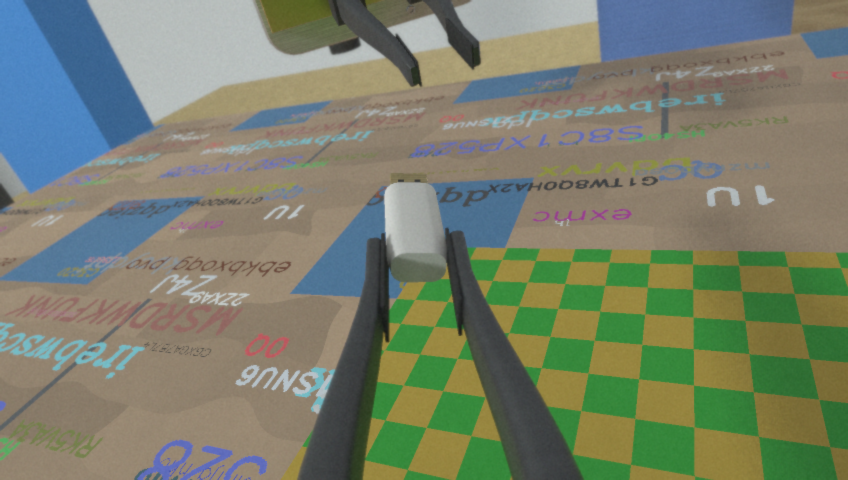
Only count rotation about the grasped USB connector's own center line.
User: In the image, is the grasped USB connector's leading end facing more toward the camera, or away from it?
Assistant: away
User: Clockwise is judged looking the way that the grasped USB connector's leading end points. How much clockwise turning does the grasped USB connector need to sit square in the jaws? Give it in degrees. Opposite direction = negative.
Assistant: -7
